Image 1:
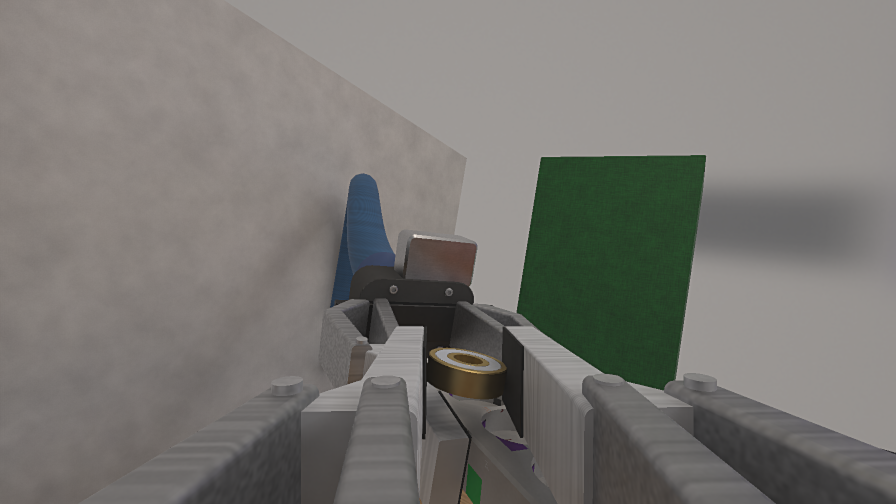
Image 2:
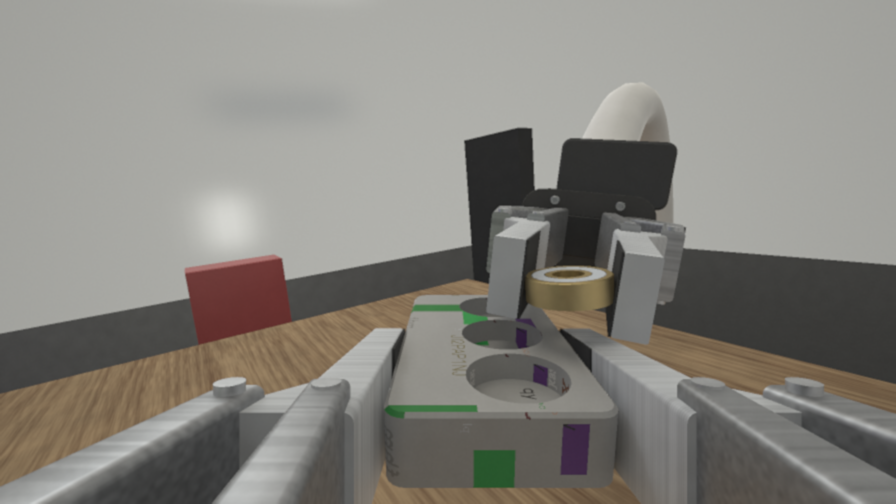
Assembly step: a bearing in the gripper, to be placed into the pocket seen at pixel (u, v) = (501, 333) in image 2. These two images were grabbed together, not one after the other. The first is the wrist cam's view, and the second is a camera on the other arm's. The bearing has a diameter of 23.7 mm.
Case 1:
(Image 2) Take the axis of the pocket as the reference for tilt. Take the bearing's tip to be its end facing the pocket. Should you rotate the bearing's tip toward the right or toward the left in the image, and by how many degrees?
Toward the left, 5°
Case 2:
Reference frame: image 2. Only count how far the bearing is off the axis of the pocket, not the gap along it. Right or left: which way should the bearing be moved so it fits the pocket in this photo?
left
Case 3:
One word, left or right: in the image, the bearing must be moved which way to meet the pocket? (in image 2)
left
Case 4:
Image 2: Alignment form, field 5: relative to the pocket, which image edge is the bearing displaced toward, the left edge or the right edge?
Right edge
